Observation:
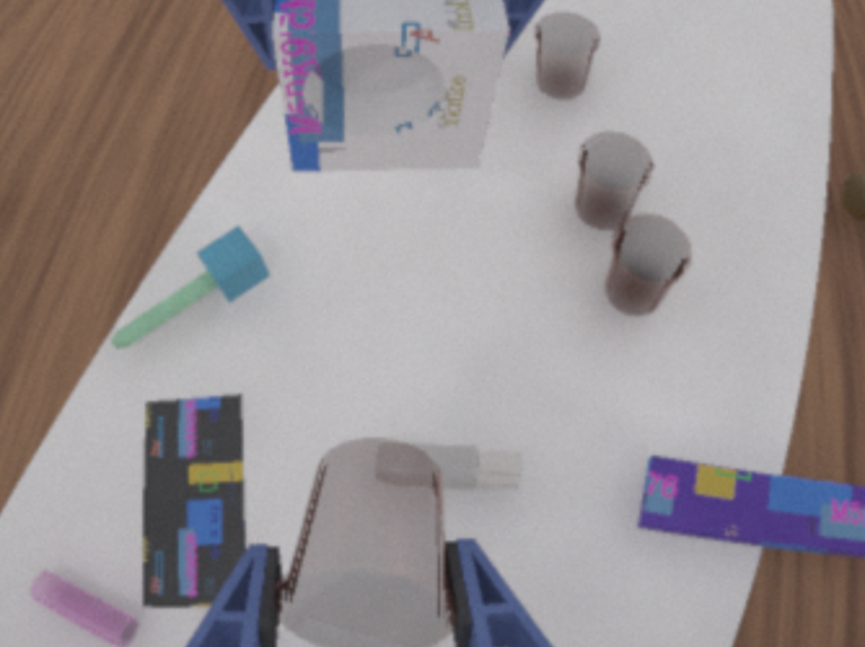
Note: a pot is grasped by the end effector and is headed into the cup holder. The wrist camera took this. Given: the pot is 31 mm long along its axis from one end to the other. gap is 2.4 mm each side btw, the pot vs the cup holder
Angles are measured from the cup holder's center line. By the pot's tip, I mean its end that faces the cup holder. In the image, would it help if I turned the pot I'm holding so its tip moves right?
No

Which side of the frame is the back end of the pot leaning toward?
Left

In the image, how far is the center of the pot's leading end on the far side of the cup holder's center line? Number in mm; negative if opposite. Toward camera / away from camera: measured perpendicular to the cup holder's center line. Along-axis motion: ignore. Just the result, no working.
26

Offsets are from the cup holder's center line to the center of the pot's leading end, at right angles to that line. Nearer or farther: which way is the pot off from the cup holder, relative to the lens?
Farther

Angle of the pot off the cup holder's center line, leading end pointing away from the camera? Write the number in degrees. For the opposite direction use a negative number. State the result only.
31

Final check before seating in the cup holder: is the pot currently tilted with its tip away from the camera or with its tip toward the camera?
It is tilted with its tip 31° away from the camera.

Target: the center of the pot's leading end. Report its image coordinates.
[379, 480]

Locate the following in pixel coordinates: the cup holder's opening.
[374, 93]

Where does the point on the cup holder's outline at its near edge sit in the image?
[372, 44]

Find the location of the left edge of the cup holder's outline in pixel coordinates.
[303, 97]

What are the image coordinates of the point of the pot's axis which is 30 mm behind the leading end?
[363, 612]

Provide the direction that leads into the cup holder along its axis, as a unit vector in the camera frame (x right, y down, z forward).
[-0.03, -0.87, 0.50]

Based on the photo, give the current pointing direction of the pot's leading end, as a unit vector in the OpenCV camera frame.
[0.10, -0.49, 0.87]

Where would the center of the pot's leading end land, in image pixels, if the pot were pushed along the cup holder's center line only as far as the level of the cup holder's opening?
[367, 166]

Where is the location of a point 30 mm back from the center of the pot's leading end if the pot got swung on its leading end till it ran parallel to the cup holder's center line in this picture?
[385, 634]

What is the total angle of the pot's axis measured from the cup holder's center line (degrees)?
32°
